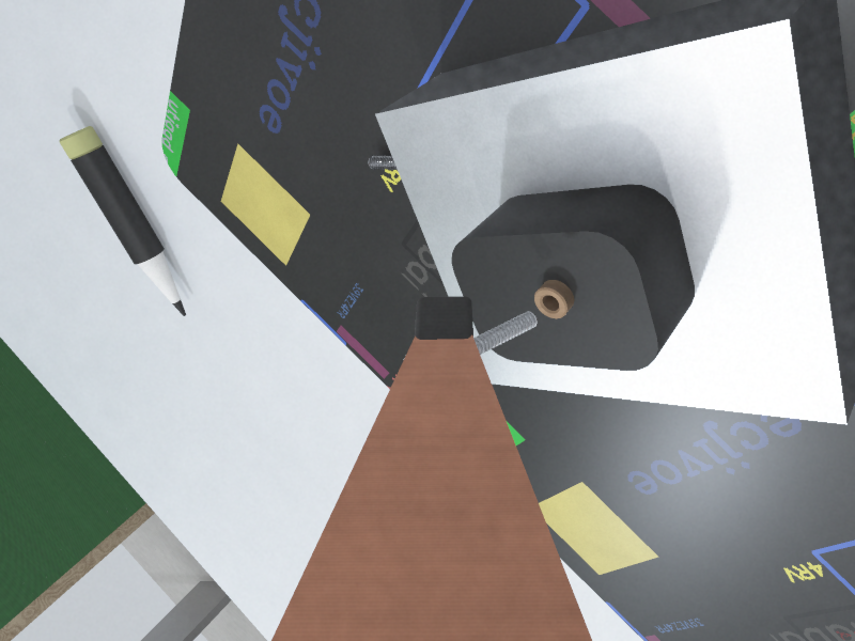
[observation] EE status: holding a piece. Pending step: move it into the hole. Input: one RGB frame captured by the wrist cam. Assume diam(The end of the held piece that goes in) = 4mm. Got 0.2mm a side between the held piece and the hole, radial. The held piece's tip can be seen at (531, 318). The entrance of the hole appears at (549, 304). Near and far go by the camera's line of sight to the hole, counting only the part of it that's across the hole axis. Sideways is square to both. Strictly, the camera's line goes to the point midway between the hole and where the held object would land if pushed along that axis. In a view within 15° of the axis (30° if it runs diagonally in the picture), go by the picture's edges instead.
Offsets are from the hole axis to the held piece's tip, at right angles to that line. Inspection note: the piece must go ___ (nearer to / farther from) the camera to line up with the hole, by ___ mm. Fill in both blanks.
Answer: Farther from, 3 mm
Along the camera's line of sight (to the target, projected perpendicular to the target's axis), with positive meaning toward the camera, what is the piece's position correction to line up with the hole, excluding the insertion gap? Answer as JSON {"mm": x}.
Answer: {"mm": -3}
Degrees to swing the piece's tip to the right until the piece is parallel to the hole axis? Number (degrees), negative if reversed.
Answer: -17
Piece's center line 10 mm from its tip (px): (499, 334)
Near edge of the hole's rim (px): (554, 299)
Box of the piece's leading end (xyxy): [525, 310, 537, 326]
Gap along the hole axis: 10 mm
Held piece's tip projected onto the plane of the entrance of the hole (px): (552, 296)
